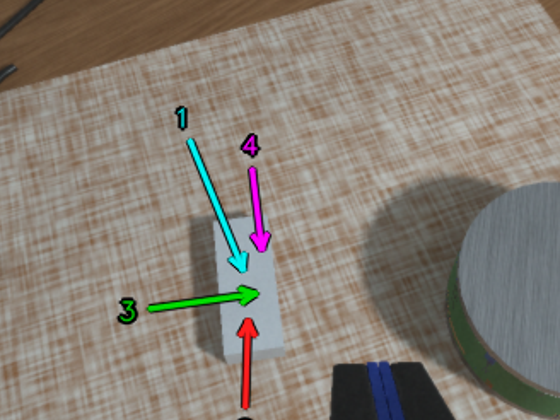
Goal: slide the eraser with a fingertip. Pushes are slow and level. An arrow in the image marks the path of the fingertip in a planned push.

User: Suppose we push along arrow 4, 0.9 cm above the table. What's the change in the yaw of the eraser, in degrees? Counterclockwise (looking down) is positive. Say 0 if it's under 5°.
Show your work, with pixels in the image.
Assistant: The push goes from (252, 169) to (261, 248).
In the image, it goes mostly down.
The center of mass is at (248, 286).
The push's line passes right of the center of mass.
Pushing down, right of the center of mass, turns it clockwise.
Answer: -8
